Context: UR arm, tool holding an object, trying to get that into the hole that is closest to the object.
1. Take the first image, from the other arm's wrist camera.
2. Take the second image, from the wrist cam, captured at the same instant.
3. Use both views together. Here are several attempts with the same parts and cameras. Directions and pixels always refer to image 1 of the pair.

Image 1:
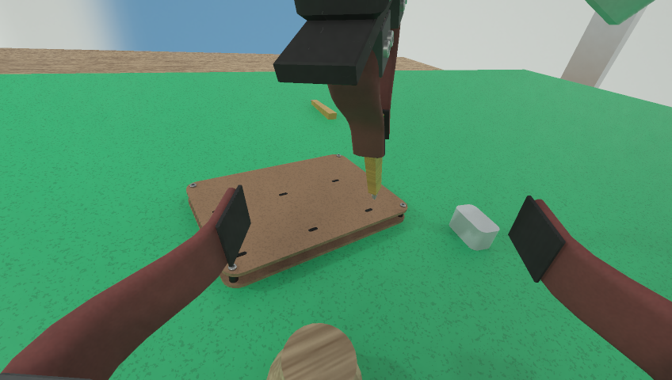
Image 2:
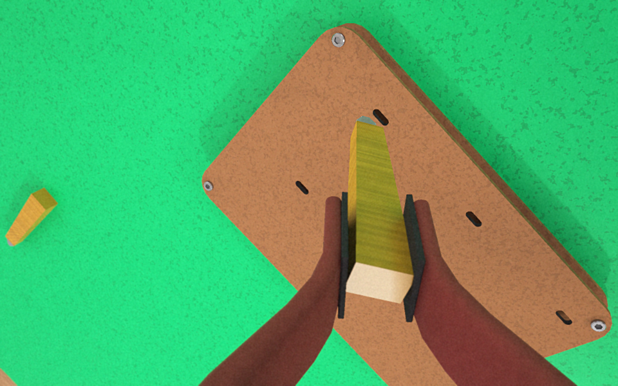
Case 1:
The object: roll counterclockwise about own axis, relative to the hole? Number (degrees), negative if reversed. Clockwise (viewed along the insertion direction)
+26
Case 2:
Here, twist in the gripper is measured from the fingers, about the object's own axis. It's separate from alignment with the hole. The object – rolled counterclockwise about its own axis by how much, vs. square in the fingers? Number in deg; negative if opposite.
-14
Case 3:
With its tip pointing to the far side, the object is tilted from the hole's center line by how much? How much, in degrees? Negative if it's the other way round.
+19
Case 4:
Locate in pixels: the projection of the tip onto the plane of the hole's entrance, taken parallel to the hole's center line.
[372, 209]

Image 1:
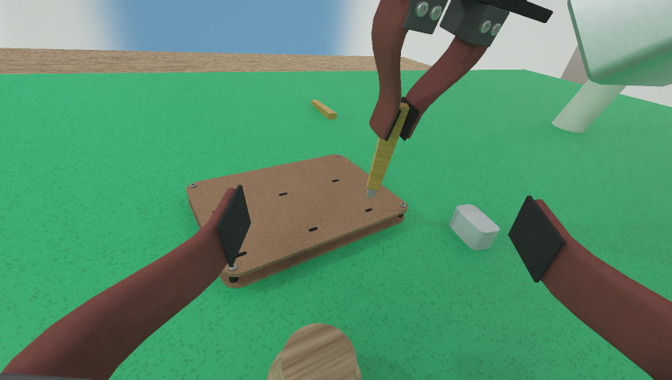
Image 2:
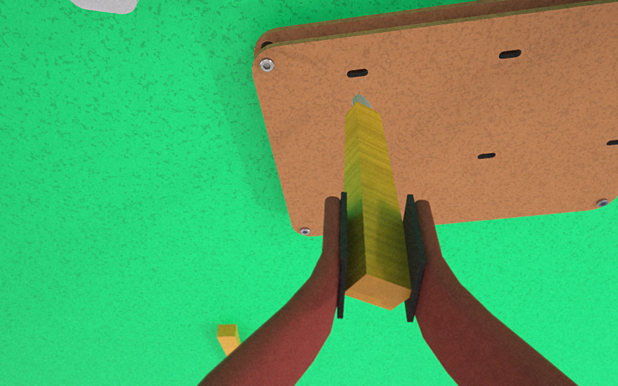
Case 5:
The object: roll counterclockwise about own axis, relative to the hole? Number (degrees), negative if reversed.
-37
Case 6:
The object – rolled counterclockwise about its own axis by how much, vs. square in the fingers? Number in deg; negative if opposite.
-30
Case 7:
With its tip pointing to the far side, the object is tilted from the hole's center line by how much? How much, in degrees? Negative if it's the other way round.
0
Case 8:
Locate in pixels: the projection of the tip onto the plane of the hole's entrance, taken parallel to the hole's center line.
[367, 208]

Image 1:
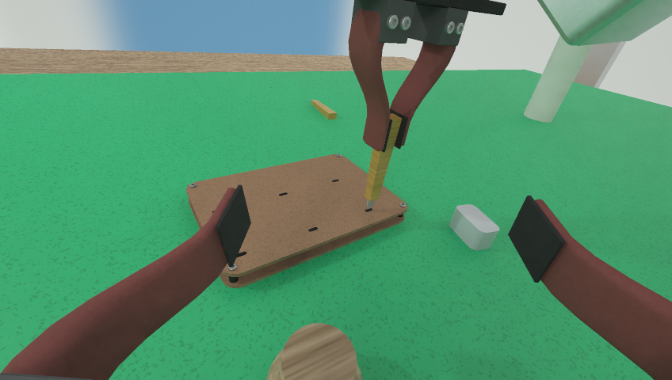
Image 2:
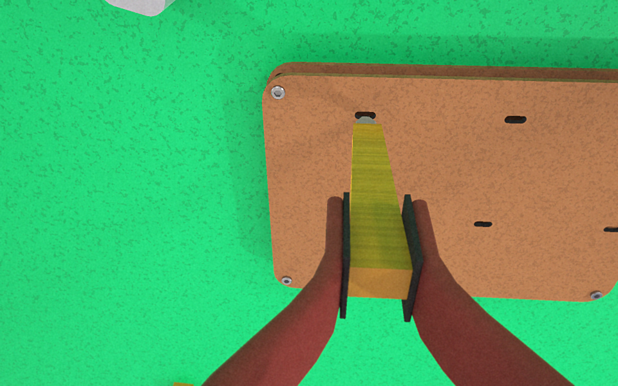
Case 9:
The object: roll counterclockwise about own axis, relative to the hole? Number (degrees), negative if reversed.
0
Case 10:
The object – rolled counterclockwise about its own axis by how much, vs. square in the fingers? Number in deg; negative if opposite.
0
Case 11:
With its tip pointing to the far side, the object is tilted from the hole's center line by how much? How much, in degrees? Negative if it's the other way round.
0
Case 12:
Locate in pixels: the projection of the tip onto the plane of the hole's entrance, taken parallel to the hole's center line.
[368, 210]

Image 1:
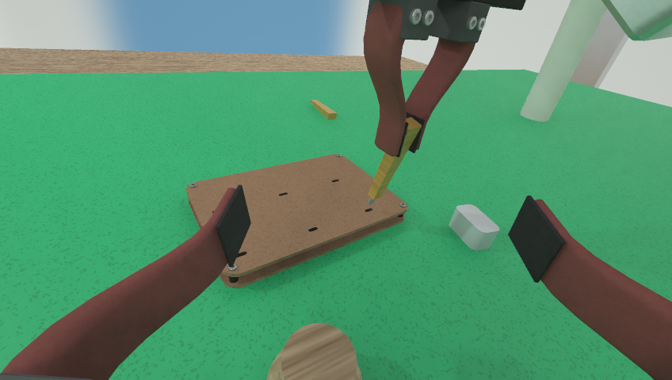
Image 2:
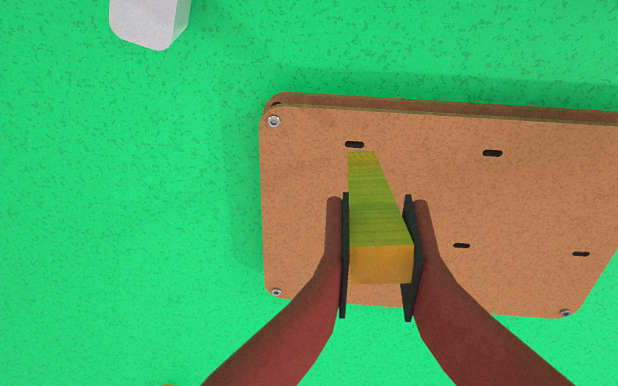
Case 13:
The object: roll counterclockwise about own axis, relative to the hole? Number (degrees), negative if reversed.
+7
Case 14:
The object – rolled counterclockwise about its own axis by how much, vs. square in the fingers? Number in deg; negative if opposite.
+5
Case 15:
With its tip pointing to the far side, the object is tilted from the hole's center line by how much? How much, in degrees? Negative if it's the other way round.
+10
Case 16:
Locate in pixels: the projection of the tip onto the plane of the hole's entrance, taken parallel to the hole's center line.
[368, 211]

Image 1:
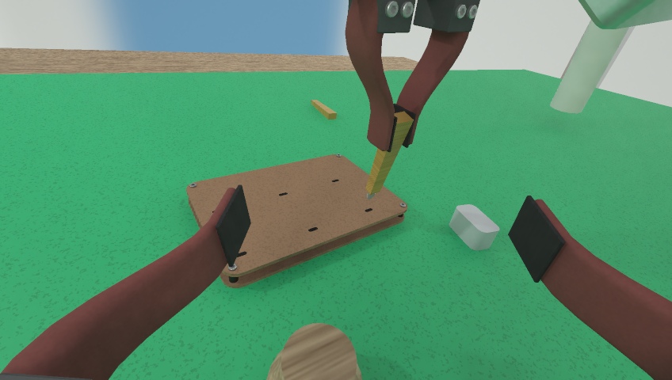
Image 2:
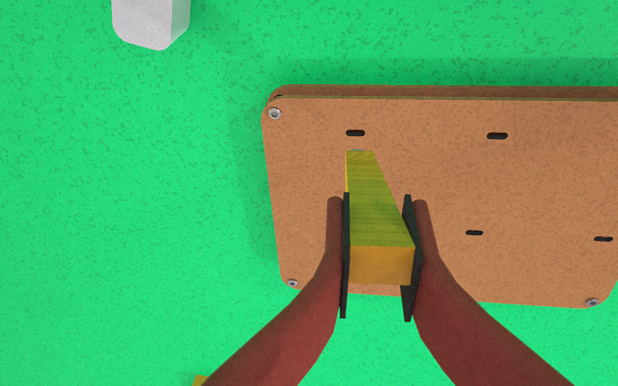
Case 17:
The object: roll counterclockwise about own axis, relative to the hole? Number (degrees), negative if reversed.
-3
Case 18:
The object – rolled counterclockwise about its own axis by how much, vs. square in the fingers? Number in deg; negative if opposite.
0
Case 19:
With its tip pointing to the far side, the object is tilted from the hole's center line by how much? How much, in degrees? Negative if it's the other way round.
+13
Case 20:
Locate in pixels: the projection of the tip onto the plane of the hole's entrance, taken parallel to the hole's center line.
[367, 209]
